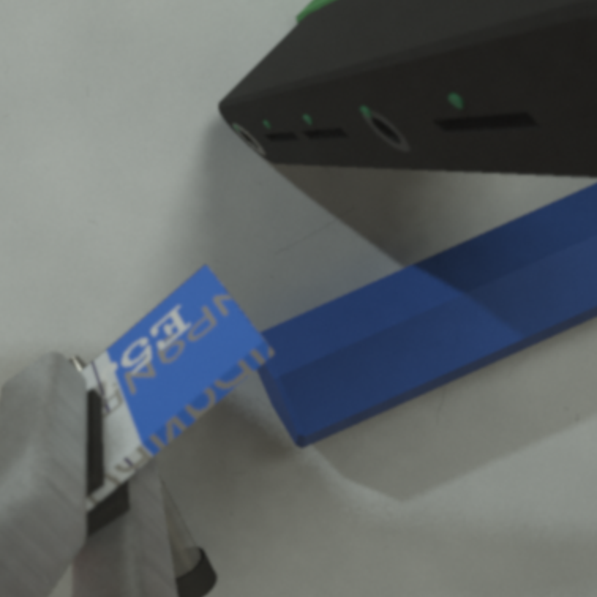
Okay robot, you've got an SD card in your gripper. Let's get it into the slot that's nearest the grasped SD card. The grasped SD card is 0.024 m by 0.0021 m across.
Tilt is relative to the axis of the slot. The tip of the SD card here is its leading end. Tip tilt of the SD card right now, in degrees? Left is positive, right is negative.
-5°
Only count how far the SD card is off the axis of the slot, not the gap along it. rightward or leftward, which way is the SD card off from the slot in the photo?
leftward
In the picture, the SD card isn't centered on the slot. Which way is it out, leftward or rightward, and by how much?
Leftward, 5 mm
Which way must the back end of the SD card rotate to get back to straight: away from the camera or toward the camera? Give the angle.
Toward the camera, 4°
